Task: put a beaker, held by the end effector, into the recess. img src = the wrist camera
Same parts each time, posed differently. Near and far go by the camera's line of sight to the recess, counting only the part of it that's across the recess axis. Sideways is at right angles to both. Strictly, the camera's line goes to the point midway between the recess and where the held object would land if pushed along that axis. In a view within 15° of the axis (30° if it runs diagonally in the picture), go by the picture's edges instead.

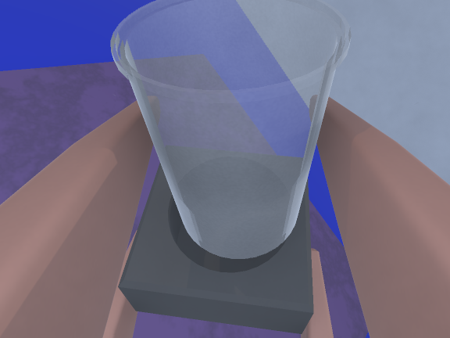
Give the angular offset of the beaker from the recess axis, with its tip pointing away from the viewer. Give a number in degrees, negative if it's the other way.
-6

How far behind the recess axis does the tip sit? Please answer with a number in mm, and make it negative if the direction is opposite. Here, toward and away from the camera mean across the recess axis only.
0
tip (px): (239, 201)
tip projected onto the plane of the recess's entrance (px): (239, 206)
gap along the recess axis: 3 mm

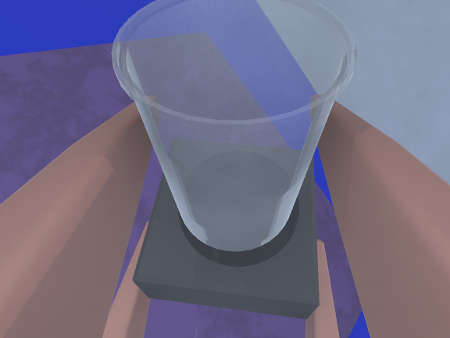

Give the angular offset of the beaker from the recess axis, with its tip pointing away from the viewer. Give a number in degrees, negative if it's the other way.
-5

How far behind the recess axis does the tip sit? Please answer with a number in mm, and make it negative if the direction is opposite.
+1
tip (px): (235, 194)
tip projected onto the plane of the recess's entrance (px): (235, 198)
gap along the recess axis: 3 mm

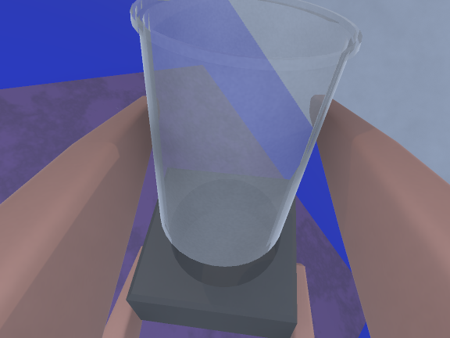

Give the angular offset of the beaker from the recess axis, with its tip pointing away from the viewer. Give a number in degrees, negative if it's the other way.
-13

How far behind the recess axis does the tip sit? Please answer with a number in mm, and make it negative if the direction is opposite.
-6
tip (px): (222, 210)
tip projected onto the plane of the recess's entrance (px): (224, 241)
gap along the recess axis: 24 mm

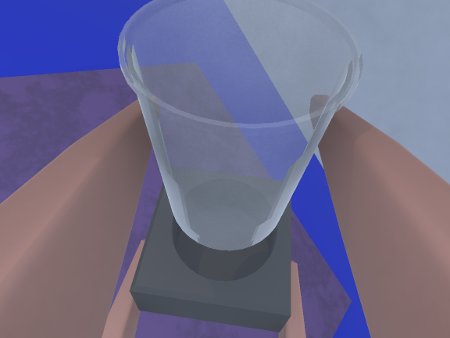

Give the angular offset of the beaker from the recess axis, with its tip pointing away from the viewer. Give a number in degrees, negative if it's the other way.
0

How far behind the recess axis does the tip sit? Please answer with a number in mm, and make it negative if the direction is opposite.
-1
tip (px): (227, 193)
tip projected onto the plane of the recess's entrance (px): (224, 226)
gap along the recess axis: 27 mm

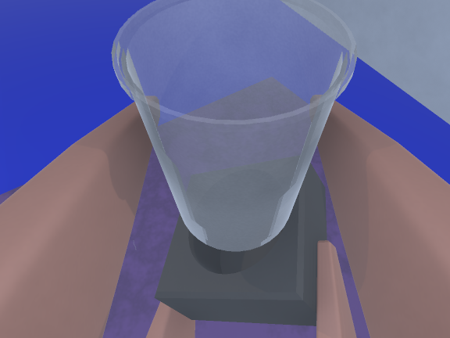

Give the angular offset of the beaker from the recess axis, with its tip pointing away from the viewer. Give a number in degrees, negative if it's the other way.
+21

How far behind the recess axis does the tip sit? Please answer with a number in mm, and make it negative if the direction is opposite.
-6
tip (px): (235, 194)
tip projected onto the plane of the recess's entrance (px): (254, 215)
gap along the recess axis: 15 mm

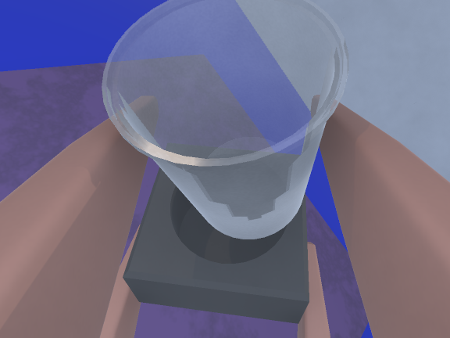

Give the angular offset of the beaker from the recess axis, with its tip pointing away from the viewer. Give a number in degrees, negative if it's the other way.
+9

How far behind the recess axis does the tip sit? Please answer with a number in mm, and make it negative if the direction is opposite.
+6
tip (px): (248, 182)
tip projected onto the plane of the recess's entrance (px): (248, 188)
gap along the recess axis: 4 mm

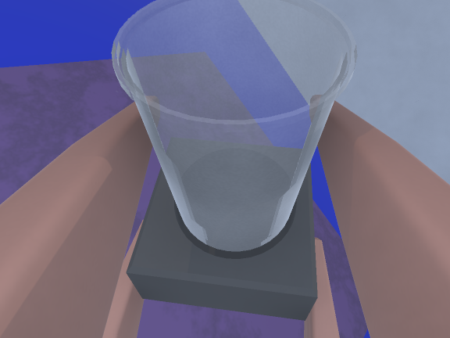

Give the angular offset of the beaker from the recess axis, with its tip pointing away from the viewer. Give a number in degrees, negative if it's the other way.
0

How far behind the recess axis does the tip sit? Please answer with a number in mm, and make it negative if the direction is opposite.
0
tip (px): (235, 194)
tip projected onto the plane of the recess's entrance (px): (235, 196)
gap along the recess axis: 1 mm

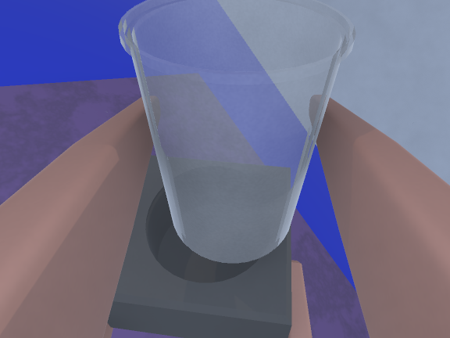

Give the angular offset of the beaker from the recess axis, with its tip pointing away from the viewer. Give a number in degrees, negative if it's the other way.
-6

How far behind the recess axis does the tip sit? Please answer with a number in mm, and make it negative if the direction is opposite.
0
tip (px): (232, 206)
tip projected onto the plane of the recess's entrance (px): (232, 213)
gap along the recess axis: 4 mm
